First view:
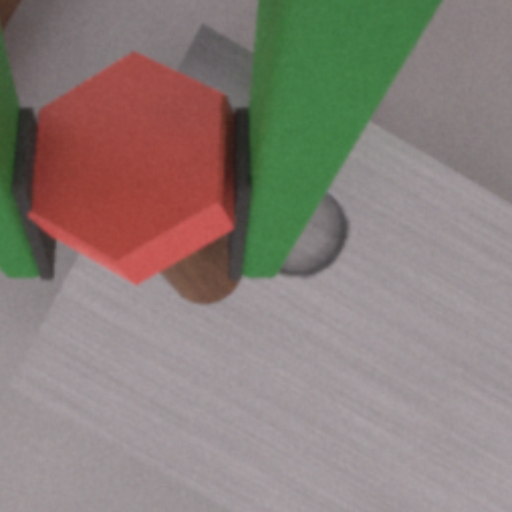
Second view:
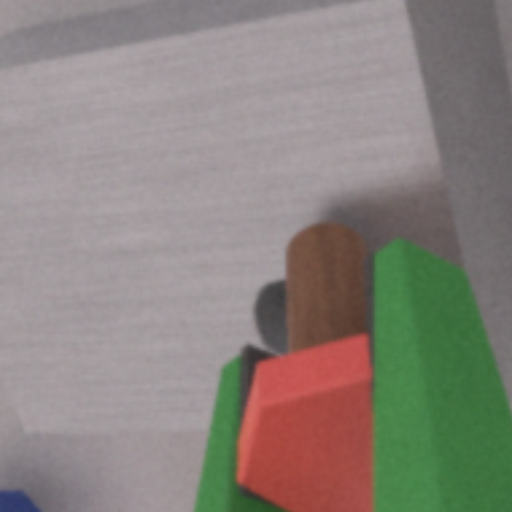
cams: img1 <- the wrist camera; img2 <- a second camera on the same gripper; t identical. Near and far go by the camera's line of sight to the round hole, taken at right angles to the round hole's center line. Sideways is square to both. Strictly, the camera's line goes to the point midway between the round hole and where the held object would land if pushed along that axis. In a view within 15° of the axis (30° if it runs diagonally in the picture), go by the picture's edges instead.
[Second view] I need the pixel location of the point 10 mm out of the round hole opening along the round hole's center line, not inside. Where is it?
(268, 356)
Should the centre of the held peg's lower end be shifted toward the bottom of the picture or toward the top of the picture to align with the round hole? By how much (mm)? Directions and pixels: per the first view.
5.6 mm up
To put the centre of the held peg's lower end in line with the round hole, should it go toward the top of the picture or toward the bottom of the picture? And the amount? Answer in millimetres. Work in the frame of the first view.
5.6 mm up
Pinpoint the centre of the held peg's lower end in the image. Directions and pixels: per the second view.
(326, 254)
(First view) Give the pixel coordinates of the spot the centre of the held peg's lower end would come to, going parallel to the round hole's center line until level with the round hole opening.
(207, 267)
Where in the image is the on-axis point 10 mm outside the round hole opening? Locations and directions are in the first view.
(305, 234)
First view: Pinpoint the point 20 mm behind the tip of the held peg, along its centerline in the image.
(172, 220)
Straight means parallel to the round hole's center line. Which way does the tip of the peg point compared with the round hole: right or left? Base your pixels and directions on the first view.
Right
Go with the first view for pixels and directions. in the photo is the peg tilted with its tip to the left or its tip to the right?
right
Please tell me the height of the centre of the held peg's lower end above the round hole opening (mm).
2.7
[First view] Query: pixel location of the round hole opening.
(301, 230)
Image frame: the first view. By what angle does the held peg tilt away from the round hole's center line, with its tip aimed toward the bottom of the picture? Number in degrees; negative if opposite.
+23
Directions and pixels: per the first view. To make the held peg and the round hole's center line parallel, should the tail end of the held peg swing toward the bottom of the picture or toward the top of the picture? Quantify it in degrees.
23° down
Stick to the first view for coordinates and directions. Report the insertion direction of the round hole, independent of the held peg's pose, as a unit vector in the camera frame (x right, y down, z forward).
[0.06, -0.19, 0.98]
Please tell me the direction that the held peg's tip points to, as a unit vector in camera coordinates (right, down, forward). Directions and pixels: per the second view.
[-0.06, -0.64, 0.77]
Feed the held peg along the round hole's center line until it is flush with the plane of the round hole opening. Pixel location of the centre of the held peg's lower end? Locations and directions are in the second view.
(333, 246)
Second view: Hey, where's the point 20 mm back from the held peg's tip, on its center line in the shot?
(334, 345)
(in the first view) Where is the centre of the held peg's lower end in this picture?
(207, 268)
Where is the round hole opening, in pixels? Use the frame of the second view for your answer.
(295, 323)
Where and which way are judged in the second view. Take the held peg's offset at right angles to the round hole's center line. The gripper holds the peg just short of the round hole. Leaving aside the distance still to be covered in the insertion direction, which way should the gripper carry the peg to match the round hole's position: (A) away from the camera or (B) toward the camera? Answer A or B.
A
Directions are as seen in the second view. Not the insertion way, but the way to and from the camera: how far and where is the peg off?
15.1 mm too close to the camera
